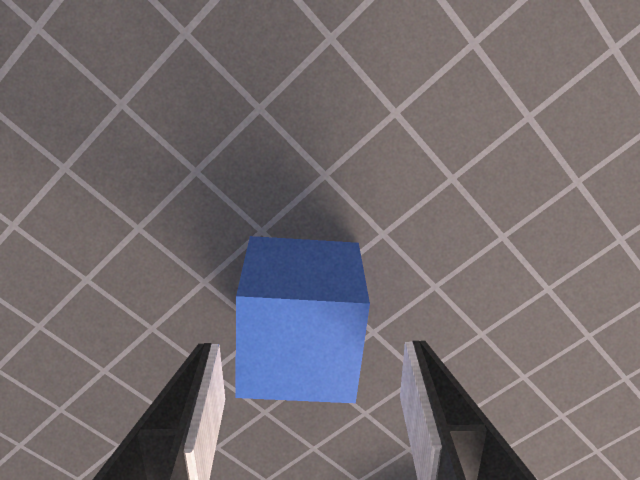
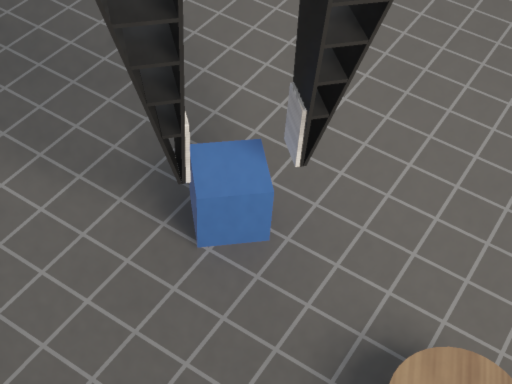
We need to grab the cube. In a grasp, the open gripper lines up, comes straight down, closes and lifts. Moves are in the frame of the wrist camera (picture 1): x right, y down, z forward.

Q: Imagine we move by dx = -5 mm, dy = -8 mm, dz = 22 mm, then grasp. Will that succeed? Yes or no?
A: Yes

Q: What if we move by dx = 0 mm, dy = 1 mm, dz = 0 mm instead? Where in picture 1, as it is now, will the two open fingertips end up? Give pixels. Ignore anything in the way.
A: [222, 376] and [402, 374]
